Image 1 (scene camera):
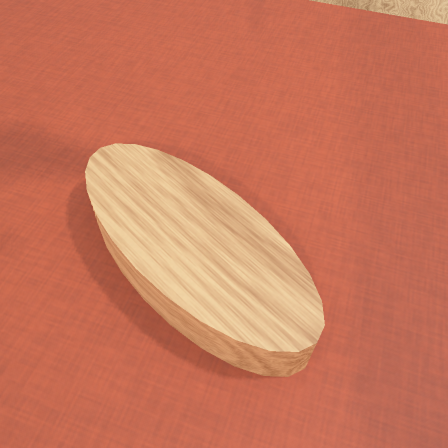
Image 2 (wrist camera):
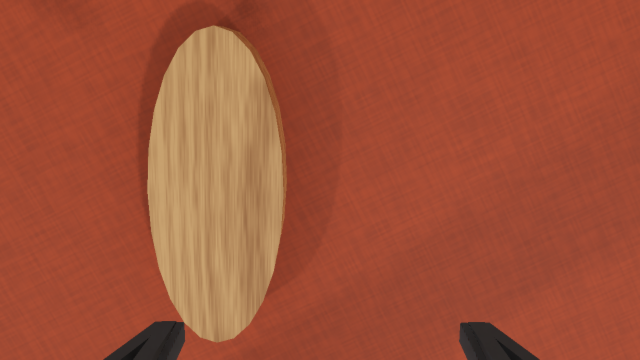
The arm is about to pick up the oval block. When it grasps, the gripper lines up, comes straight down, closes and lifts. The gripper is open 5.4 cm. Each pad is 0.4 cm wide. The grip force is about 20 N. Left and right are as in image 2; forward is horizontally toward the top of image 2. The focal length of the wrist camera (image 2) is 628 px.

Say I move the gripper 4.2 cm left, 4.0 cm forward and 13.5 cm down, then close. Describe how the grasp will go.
It's held firmly, and lifts cleanly.

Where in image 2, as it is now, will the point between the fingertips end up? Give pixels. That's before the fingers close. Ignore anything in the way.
(215, 79)
